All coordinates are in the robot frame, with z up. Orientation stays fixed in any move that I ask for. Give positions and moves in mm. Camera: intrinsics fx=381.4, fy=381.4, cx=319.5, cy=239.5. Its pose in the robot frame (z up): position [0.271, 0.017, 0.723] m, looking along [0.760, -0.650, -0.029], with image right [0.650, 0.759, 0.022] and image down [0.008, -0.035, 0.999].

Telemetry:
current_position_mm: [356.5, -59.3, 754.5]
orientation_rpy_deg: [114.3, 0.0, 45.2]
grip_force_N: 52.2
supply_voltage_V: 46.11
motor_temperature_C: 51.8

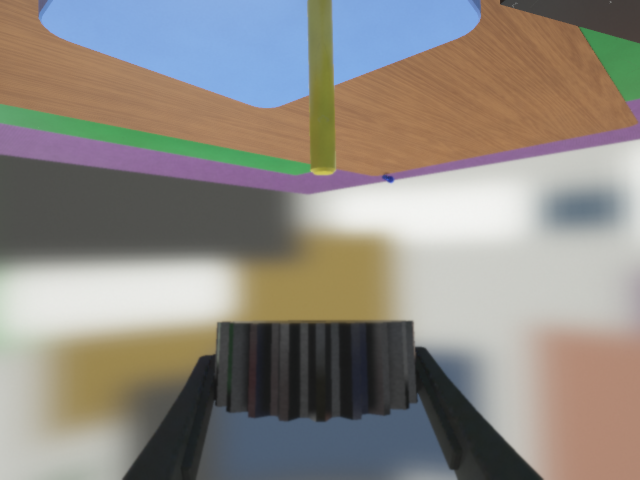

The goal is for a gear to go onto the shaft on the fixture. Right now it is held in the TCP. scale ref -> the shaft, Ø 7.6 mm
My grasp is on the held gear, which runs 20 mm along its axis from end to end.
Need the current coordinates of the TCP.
[356.5, -59.3, 754.5]
